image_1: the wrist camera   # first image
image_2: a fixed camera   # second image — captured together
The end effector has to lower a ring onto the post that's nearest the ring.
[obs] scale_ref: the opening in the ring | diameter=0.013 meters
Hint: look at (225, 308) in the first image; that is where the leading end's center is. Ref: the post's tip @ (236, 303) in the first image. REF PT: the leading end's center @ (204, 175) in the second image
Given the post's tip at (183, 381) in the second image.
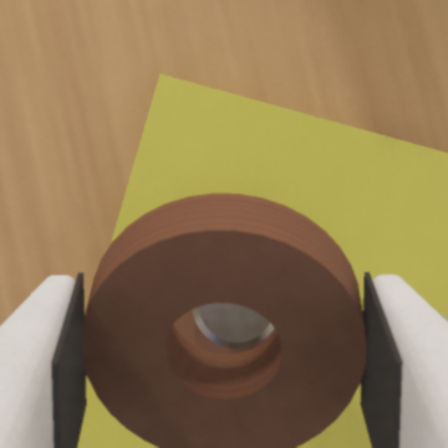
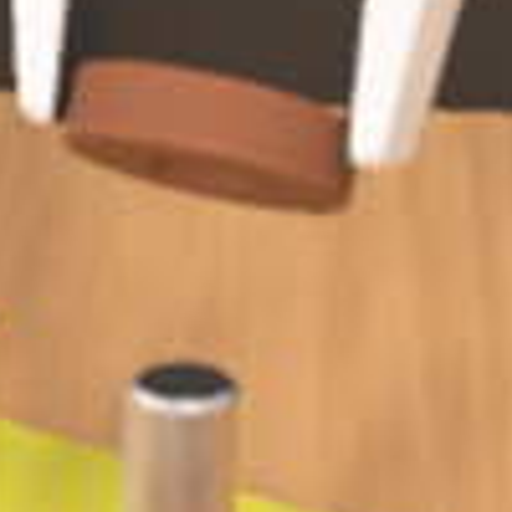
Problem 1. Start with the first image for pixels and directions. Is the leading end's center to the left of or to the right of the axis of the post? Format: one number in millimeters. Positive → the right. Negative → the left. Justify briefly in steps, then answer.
Leading end at (225, 308), post at (236, 303)
Gap along the axis ≈ 24.7 mm
Pushed straight on, it lands at (223, 300)
Its miss has a component of 13.8 px to the left
Scale that way ≈ 7.29 px/mm
Offset = 13.8 / 7.29 = 1.9 mm
=> -1.9
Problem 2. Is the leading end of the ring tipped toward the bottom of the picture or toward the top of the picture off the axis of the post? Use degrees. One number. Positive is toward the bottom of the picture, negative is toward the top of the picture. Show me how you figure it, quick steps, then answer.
Leading end at (225, 308)
10 mm back along its center line: (222, 362)
If it were straight, that would be at (227, 313)
The difference has a component of 50.8 px toward the bottom of the picture
At about 9.37 px/mm, that's 50.8 / 9.37 = 5.4 mm
Its rear end leans asin(5.4 / 10) = 33° that way, so its leading end points toward the top of the picture
=> -33
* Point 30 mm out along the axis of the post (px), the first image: (243, 313)
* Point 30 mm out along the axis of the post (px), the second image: (189, 126)
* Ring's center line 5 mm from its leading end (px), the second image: (215, 130)
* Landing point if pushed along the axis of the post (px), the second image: (199, 385)
